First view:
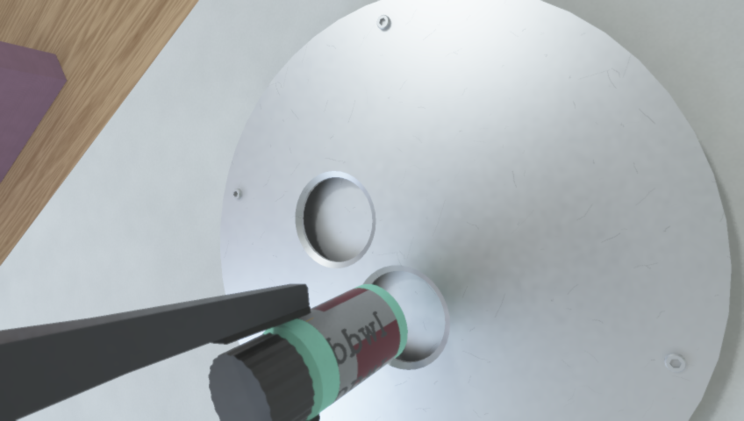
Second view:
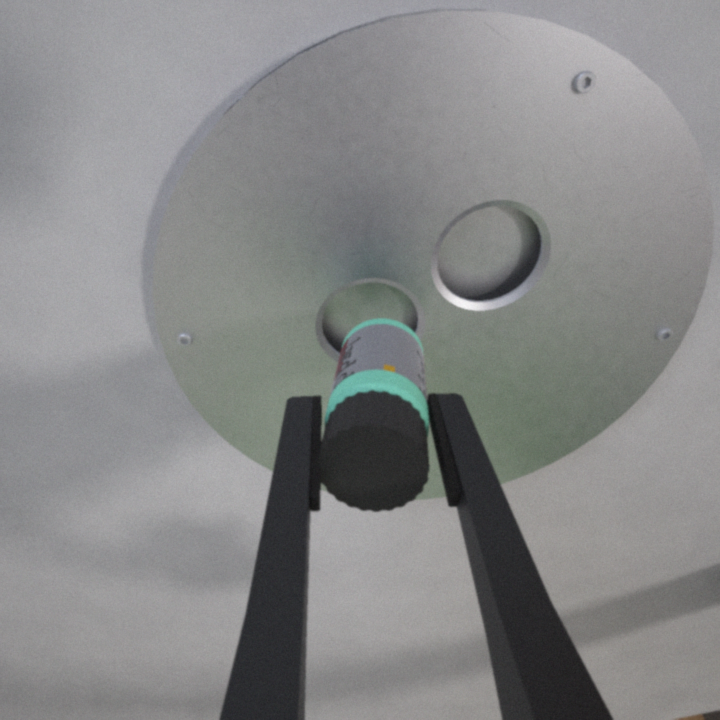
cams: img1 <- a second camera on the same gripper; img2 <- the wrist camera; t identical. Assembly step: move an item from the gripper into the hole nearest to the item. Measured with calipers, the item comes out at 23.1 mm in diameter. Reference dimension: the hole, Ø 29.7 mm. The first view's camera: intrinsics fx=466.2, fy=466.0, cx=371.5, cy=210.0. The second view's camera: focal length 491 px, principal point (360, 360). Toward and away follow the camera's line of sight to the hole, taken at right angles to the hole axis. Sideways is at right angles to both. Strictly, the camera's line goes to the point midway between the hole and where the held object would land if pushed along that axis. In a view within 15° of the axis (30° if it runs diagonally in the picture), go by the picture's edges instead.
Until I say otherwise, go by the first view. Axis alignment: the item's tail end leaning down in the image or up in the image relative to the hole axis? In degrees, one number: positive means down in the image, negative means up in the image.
3
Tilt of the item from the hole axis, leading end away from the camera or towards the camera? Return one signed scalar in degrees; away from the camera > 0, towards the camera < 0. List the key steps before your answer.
If it were straight, the item would be seen about 32° from end-on
It's seen about 44° from end-on
Its tail end leans 44 - 32 = 12° away from the camera, so its leading end points towards the camera
=> -12
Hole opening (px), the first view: (400, 317)
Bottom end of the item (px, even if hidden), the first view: (379, 319)
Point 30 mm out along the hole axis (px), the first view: (350, 343)
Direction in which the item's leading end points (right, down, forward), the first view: [0.61, -0.18, 0.77]
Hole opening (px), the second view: (370, 327)
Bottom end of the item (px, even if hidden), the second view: (382, 353)
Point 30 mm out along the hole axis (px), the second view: (378, 392)
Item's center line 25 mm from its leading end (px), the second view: (378, 400)
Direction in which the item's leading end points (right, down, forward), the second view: [0.08, -0.47, 0.88]
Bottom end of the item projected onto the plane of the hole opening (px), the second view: (378, 326)
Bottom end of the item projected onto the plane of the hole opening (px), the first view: (399, 309)
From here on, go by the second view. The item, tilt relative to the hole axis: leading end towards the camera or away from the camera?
Away
